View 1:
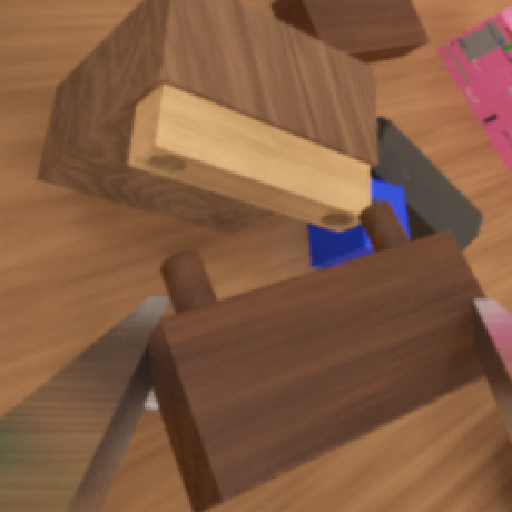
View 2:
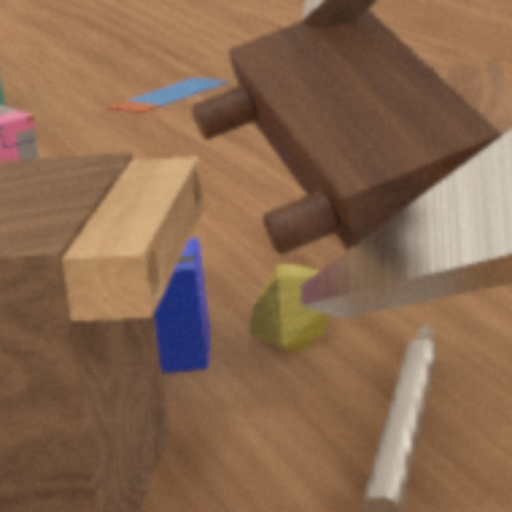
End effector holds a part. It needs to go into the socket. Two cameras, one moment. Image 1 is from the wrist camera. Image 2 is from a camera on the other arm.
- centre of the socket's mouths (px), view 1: (258, 194)
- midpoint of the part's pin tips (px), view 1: (284, 231)
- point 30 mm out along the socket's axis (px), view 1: (251, 335)
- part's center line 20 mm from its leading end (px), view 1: (325, 325)
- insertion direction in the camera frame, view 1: [0.01, -0.88, 0.48]
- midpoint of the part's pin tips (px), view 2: (231, 175)
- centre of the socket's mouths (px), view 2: (177, 229)
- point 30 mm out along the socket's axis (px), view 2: (340, 219)
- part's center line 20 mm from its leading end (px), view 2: (332, 134)
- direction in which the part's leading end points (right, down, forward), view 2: [-0.92, 0.37, -0.13]
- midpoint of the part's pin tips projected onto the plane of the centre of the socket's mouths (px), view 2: (170, 178)
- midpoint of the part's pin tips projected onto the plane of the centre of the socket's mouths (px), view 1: (285, 179)
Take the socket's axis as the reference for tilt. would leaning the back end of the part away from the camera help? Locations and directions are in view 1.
no
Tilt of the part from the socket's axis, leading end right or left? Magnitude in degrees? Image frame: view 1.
25° left
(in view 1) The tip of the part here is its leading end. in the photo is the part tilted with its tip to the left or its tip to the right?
left
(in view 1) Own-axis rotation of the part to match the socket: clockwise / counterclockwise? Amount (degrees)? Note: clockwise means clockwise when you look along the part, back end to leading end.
15° clockwise
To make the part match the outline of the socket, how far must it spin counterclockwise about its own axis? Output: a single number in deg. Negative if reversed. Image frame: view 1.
-15
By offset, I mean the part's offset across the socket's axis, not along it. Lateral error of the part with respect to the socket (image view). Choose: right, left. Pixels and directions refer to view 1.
Right
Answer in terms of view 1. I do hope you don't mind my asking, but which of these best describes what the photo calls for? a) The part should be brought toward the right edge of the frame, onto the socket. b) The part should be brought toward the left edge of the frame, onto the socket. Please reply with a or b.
b
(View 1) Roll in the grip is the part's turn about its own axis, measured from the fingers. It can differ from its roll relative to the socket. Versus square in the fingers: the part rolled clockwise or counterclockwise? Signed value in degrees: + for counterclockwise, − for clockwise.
-26
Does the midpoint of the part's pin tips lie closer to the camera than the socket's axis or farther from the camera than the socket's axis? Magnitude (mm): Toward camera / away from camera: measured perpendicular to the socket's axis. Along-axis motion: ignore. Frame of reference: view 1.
8.2 mm closer
